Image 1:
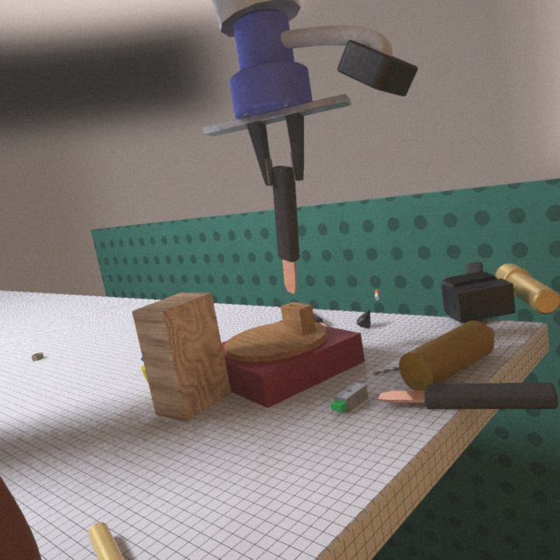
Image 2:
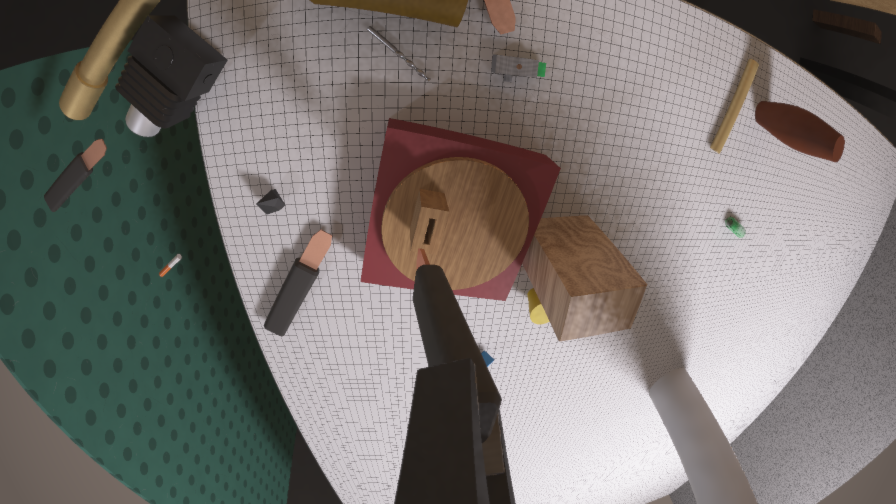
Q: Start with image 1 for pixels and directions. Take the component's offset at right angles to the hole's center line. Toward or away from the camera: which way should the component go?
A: Toward the camera
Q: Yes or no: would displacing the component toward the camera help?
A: Yes
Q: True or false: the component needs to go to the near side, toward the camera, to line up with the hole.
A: True
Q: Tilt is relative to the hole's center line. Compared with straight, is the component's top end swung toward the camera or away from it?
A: The top end is swung toward the camera.
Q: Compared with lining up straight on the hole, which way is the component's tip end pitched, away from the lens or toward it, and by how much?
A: Away from the lens, 11°
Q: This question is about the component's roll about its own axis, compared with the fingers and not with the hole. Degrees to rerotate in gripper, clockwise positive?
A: -32°
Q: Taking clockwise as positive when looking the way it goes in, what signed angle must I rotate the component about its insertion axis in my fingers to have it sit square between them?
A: -32°
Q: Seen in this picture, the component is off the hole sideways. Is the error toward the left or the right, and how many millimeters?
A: Toward the left, 2.3 mm
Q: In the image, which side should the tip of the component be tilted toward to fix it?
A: Right
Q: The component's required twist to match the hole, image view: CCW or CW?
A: CW
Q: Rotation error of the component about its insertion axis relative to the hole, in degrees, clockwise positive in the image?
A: -4
